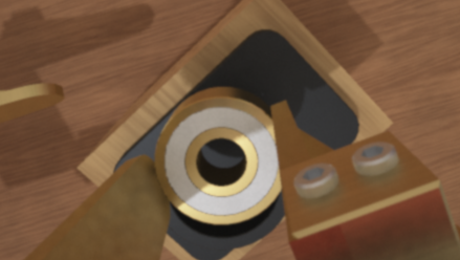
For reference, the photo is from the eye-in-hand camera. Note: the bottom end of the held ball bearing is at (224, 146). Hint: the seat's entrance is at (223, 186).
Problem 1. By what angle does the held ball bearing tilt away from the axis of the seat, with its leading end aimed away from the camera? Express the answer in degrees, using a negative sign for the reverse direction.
1
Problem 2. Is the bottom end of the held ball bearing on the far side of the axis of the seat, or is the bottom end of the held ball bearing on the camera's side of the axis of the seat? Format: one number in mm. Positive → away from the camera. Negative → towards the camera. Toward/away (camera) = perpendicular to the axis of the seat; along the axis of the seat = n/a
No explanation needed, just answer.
-20
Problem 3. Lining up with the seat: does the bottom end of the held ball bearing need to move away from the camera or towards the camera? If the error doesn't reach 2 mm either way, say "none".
Away
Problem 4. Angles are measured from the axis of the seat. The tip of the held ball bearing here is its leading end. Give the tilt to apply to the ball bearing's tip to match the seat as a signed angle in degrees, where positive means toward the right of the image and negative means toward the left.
-2°
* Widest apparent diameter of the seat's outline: 113 px
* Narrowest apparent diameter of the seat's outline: 104 px
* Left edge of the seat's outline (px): (167, 184)
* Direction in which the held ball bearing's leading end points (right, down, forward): [-0.02, -0.14, 0.99]
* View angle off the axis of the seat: 27°
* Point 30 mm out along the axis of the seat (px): (221, 233)
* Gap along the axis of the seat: 10 mm
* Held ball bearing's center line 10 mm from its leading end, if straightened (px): (223, 158)
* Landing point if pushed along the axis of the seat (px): (224, 136)
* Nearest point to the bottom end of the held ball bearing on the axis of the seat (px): (223, 199)
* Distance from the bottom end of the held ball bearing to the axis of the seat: 20 mm
